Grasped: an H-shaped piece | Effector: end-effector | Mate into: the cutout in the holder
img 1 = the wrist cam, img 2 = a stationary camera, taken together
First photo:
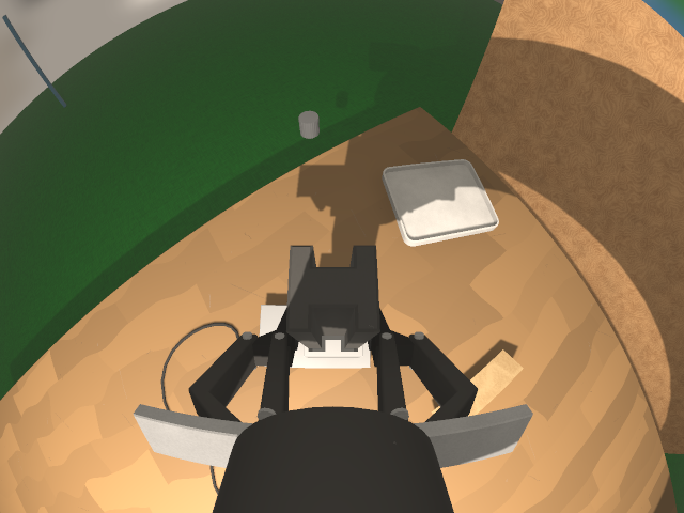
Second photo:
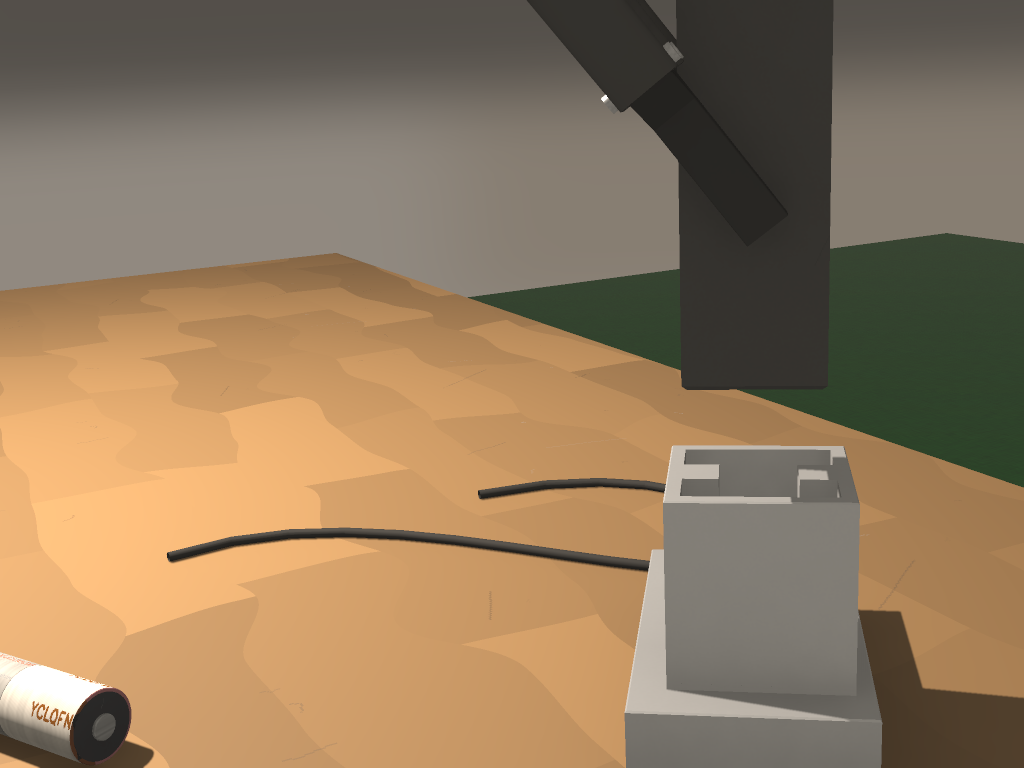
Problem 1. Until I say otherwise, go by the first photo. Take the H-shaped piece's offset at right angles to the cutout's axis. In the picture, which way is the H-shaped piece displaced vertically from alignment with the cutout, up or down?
Down
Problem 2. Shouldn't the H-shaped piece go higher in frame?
Yes
